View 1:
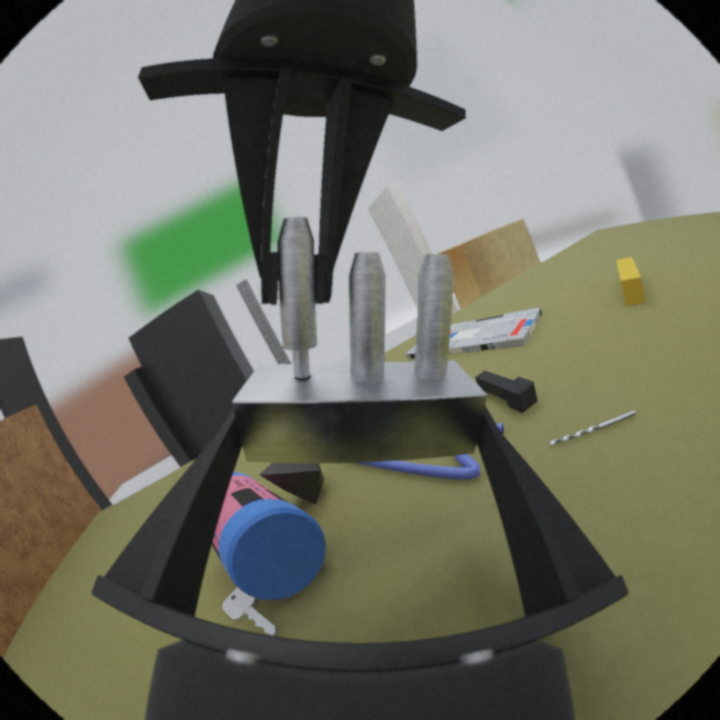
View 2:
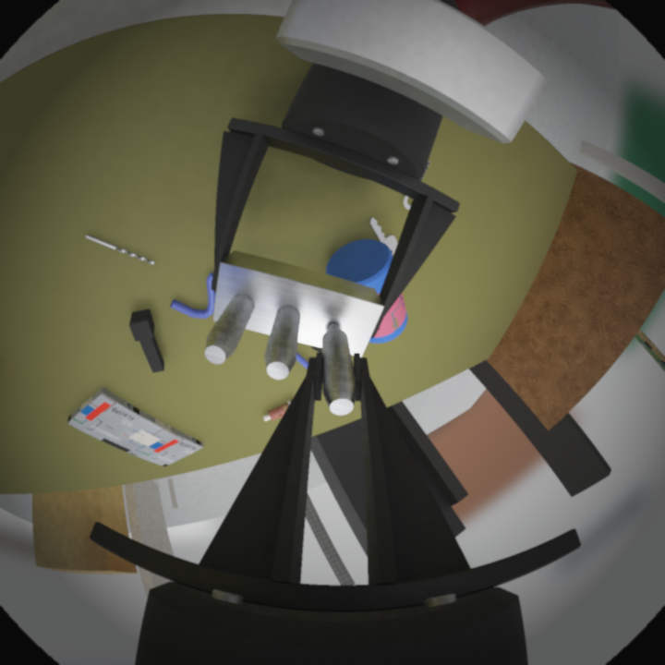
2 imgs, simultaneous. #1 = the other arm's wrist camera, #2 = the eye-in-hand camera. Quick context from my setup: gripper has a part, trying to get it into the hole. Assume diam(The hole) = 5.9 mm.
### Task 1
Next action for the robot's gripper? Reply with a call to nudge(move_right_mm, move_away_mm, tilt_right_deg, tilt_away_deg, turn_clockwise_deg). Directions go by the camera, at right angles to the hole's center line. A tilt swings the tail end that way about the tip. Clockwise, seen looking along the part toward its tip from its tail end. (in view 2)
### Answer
nudge(-0.1, 0.1, 0, 0, 0)
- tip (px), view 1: (302, 376)
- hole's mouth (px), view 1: (302, 377)
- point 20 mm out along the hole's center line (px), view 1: (298, 318)
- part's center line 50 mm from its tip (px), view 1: (295, 220)
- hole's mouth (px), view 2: (333, 327)
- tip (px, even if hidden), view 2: (333, 327)
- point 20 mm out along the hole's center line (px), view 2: (336, 351)
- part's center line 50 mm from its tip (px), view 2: (341, 405)
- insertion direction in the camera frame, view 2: [-0.05, -0.50, 0.86]
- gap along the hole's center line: 0.2 mm
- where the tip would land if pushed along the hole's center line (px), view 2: (333, 327)
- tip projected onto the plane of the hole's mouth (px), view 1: (302, 377)
